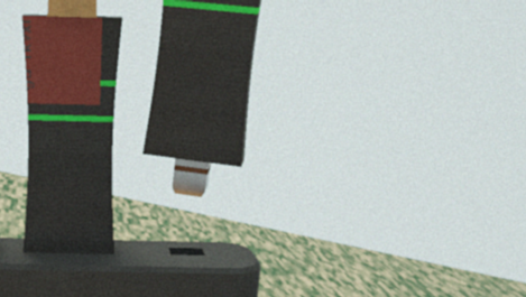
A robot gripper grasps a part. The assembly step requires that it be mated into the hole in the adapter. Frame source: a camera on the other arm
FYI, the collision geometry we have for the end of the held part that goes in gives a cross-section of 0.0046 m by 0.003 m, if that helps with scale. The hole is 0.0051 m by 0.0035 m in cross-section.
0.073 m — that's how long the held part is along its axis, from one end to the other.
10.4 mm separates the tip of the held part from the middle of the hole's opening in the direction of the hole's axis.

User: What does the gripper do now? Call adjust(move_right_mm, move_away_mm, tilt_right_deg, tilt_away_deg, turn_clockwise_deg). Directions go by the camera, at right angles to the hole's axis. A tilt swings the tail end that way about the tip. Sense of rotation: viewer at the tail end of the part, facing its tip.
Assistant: adjust(0.2, 5.9, -3, 2, -15)
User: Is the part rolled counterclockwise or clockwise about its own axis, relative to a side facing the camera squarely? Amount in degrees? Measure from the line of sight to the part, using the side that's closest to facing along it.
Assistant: clockwise, 7 degrees
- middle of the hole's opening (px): (186,251)
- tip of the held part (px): (189,193)
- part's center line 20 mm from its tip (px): (206,45)
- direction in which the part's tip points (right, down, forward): [-0.07, 0.92, 0.37]
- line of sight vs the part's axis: 74 degrees
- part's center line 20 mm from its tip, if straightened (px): (199,44)
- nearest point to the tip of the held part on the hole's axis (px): (191,183)
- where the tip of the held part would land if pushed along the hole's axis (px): (184,264)
